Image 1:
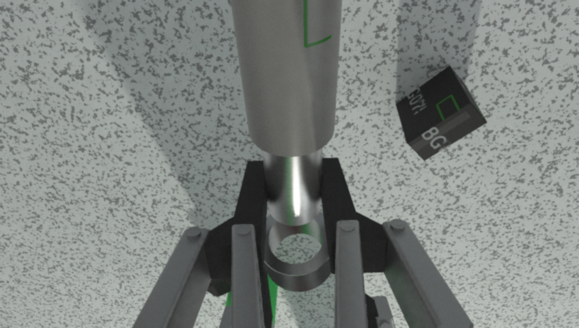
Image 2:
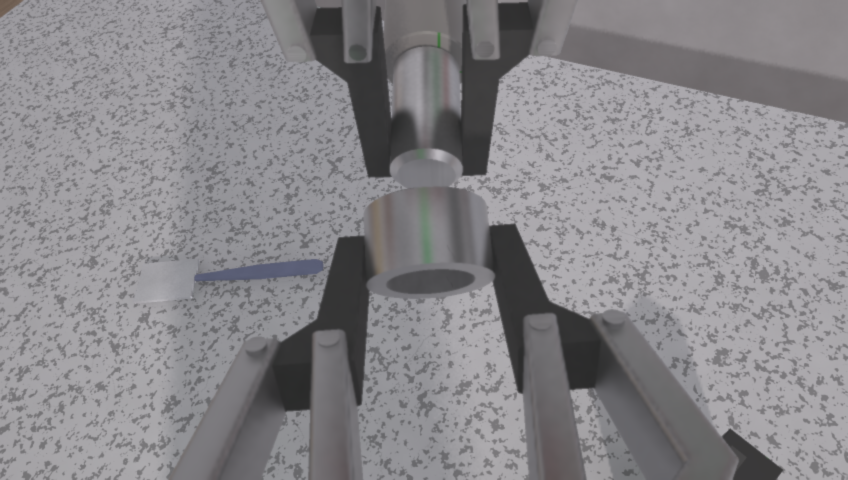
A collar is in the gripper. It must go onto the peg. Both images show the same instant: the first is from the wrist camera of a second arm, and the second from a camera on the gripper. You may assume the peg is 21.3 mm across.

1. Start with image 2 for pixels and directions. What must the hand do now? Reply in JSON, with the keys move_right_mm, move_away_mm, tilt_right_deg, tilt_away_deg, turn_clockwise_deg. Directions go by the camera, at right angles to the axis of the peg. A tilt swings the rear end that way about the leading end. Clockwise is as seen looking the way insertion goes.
{"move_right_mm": 0.2, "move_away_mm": 4.7, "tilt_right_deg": -4, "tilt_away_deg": -8, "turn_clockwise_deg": 0}
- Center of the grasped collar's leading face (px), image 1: (295, 237)
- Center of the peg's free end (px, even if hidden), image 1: (294, 207)
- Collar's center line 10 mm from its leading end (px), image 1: (297, 247)
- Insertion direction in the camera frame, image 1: [-0.03, -0.70, -0.71]
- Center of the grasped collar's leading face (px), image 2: (425, 211)
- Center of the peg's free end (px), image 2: (426, 176)
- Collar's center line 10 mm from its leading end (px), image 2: (427, 246)
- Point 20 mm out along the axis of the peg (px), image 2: (426, 236)
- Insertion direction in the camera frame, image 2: [0.00, -0.88, 0.47]
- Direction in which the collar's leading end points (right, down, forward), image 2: [-0.07, -0.94, 0.34]
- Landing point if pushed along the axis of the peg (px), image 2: (425, 166)
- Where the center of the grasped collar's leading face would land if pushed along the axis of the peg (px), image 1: (294, 216)

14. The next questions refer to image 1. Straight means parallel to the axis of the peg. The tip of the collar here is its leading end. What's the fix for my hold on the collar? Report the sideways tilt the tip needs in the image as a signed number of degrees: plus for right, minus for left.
4°

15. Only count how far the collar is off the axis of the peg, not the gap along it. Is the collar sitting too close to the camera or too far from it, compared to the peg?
Too close

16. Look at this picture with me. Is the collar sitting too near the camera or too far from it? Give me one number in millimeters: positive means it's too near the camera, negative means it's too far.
+4.7 mm
